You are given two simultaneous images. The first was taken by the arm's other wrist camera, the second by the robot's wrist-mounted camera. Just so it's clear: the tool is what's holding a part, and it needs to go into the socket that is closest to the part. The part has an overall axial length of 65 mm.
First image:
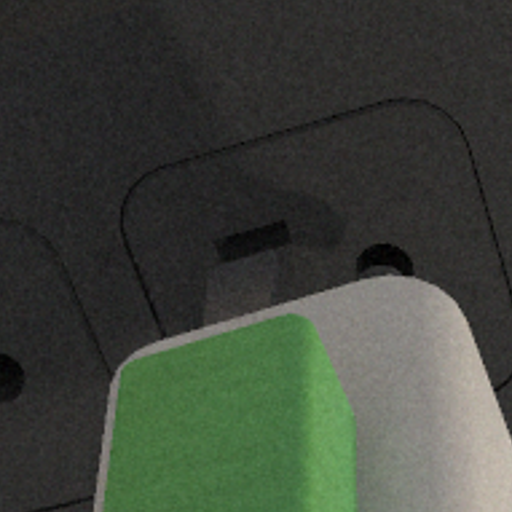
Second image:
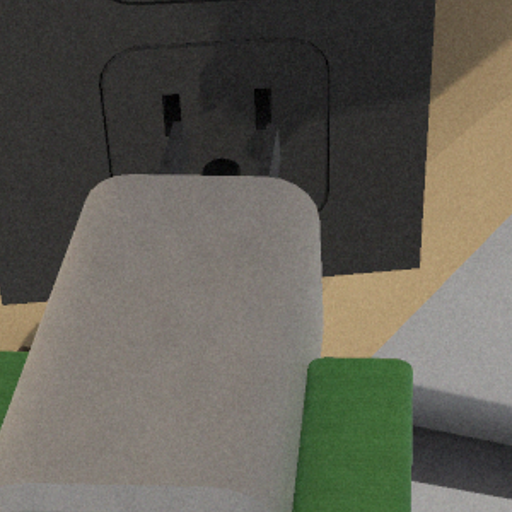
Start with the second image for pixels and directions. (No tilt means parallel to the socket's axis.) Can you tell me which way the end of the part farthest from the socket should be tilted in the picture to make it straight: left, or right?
Right
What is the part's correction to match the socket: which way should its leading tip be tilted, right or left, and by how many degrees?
Left, 10 degrees
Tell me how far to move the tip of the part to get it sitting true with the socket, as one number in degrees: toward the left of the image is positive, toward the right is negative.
10°
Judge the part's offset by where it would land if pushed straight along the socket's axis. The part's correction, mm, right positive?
-1.2 mm
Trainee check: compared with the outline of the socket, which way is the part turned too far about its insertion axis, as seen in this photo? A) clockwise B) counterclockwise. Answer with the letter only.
B
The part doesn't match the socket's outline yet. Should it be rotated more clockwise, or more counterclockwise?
It should be rotated more clockwise.
